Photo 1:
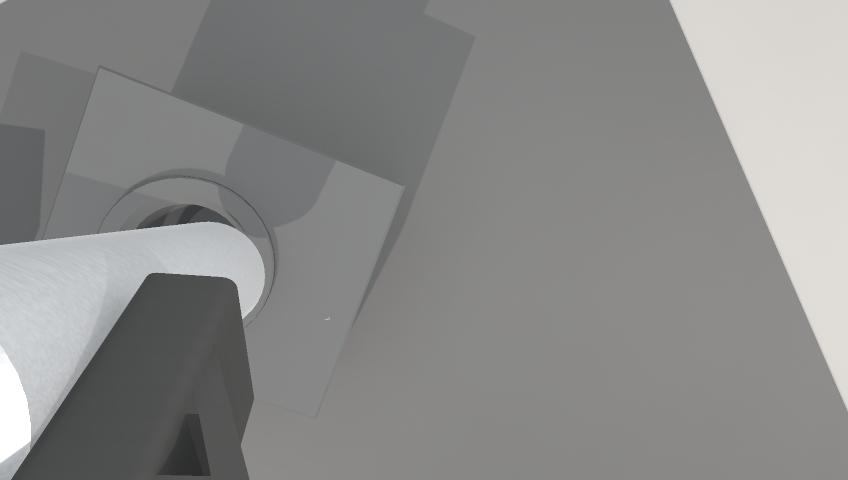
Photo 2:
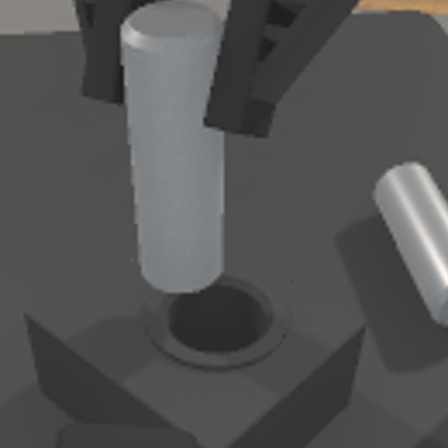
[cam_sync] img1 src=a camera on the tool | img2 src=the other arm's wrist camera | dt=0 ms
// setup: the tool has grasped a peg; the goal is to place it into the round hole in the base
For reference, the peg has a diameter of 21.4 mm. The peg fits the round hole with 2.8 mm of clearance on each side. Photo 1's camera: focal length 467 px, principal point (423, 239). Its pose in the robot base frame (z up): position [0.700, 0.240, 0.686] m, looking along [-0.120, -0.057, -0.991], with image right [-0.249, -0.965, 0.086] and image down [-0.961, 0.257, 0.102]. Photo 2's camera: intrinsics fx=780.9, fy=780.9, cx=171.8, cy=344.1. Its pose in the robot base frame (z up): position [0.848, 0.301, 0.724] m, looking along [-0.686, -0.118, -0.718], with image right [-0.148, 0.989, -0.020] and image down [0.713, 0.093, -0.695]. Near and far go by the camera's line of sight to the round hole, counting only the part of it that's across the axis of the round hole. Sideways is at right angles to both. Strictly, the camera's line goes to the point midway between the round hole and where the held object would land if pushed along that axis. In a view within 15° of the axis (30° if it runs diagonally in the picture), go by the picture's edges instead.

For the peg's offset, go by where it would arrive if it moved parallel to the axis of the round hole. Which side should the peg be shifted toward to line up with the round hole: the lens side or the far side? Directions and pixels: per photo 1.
the far side
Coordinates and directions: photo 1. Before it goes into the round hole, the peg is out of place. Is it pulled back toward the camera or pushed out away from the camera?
Pulled back
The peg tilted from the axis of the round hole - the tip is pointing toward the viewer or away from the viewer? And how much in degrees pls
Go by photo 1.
Away, 1°
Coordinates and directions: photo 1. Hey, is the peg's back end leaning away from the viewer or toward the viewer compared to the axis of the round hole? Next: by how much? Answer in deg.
Toward, 1°
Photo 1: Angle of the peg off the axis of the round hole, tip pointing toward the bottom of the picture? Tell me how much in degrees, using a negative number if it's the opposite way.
1
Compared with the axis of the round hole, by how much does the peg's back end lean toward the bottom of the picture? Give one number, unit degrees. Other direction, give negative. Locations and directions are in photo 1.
-1
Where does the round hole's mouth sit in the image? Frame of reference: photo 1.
(184, 264)
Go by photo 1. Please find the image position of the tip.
(213, 274)
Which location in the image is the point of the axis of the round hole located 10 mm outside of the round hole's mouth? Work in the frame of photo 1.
(163, 271)
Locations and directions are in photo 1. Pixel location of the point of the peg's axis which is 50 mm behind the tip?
(31, 353)
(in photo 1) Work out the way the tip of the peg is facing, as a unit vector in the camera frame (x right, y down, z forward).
[-0.09, -0.08, 0.99]
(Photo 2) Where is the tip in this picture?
(181, 271)
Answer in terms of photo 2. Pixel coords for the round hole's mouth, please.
(216, 312)
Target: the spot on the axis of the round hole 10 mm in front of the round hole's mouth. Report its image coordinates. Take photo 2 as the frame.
(216, 284)
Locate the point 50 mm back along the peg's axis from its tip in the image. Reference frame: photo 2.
(175, 98)
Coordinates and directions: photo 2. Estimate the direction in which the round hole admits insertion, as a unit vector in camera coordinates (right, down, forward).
[0.02, 0.70, 0.72]
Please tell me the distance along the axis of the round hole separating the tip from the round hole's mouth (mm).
11.1 mm
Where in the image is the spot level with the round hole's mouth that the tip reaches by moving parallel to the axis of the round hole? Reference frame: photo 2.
(182, 302)
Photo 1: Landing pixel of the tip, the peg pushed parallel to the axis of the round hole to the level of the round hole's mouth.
(230, 265)
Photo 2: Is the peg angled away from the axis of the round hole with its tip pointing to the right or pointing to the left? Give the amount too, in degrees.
Right, 1°
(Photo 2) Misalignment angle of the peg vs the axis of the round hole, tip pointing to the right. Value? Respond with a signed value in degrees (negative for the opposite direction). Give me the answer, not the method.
1
